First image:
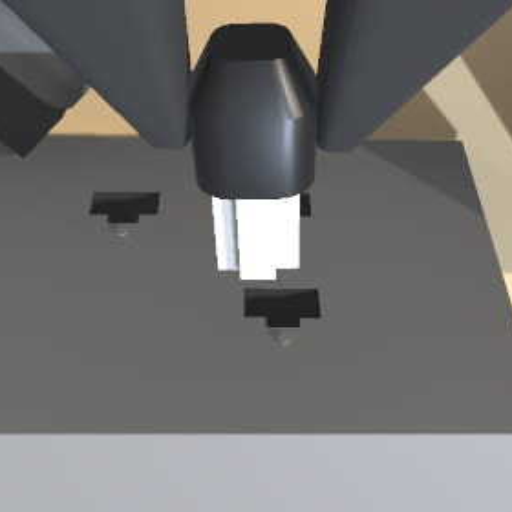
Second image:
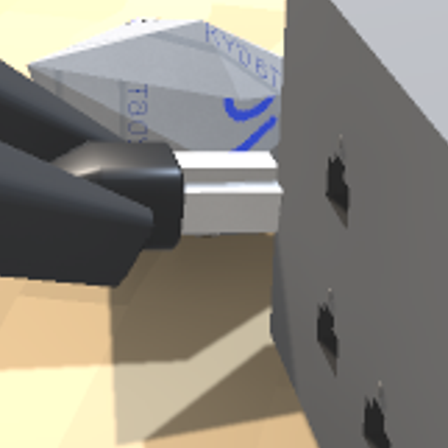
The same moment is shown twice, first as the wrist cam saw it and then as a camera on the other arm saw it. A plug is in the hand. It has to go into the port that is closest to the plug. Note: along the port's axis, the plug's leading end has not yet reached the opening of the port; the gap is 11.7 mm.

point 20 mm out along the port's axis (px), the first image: (287,195)
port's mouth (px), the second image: (337,192)

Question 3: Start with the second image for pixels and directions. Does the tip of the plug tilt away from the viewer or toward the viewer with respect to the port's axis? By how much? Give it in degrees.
away, 5 degrees

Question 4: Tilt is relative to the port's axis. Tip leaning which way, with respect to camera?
Away from the camera.
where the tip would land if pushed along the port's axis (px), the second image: (345,188)
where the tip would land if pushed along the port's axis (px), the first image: (257,314)

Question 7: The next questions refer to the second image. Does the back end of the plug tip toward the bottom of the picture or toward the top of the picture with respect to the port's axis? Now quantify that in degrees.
up, 3 degrees
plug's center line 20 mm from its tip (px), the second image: (138,195)
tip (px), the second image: (270,193)

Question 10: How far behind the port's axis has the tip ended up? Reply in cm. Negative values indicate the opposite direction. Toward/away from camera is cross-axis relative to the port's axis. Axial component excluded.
-0.48
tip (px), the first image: (258,254)

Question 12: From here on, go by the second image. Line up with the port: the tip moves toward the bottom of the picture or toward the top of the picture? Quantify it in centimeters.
down, 0.06 cm
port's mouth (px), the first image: (281,302)
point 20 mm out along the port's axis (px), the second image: (209,201)

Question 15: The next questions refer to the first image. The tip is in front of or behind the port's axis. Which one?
in front

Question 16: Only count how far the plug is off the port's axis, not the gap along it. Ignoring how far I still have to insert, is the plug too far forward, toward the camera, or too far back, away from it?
It's too far forward.

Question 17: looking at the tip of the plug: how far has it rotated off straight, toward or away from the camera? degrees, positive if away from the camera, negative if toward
+5°

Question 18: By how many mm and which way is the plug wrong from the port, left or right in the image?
3.8 mm left
